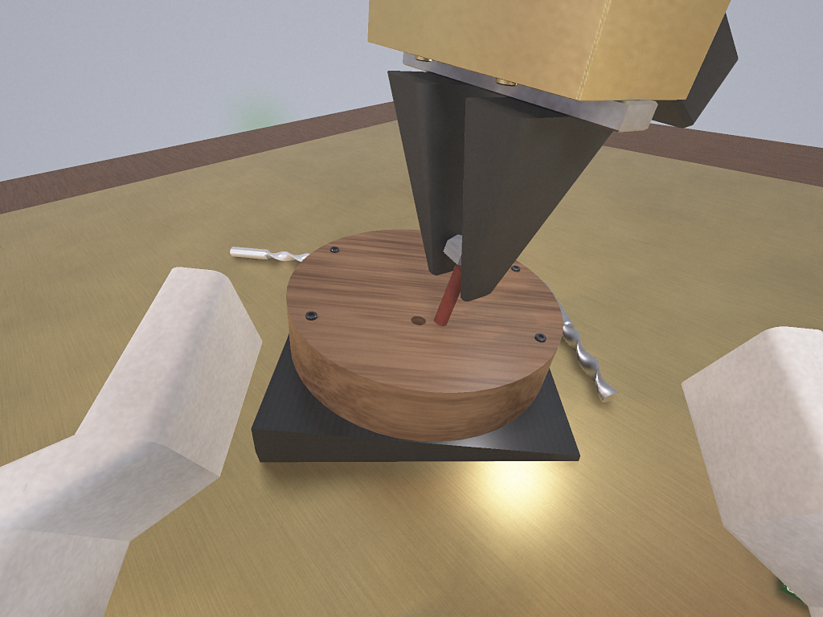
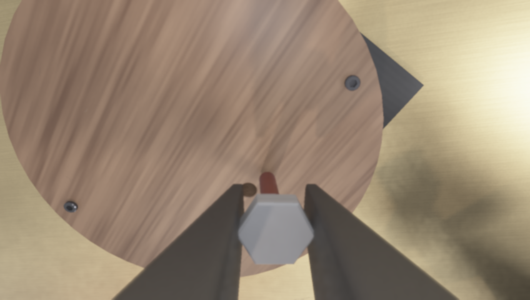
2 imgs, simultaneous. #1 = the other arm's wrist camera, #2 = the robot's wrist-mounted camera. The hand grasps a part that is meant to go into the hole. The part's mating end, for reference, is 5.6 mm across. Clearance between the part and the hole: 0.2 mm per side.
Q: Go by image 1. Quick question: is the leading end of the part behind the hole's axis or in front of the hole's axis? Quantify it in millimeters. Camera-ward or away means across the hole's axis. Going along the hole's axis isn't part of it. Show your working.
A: Image 1: tip at (440, 321), hole at (418, 320)
Image 2: tip at (267, 179), hole at (248, 190)
Let g be the gap along the axis, d the offset away from image 1's camera, and s the offset to the right in image 1
s ≈ 8.8 mm
In image 1 it looks 0.7 mm out along the axis: 0.79 g + 0.61 d - 0.02 s = 0.7
In image 2 it looks -4.2 mm out along the axis: 0.56 g - 0.48 d - 0.68 s = -4.2
Solving: g = 2.1 mm, d = -1.3 mm
So: 1.3 mm in front
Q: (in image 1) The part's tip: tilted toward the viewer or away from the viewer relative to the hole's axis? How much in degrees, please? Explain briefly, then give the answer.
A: Tip at (440, 321)
20 mm back along its center line: (457, 280)
If it were straight, that would be at (448, 280)
The difference has a component of 2.3 px away from the viewer
At about 1.4 px/mm, that's 2.3 / 1.4 = 1.6 mm
Its rear end leans asin(1.6 / 20) = 5° that way, so its tip points toward the viewer
So: 5° toward
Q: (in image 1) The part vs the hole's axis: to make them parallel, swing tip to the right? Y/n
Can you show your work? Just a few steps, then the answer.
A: Tip at (440, 321)
20 mm back along its center line: (457, 280)
If it were straight, that would be at (448, 280)
The difference has a component of 9.1 px to the right
At about 2.67 px/mm, that's 9.1 / 2.67 = 3.4 mm
Its rear end leans asin(3.4 / 20) = 10° that way, so its tip points to the left
So: Yes
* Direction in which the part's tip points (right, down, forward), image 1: [-0.28, 0.80, 0.52]
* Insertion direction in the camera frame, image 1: [-0.11, 0.80, 0.59]
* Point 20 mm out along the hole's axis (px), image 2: (244, 228)
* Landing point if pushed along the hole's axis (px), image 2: (267, 176)
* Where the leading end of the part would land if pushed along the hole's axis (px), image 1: (439, 325)
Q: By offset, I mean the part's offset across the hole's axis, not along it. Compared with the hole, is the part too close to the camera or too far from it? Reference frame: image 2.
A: Too close
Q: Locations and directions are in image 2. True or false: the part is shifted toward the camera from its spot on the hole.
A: True
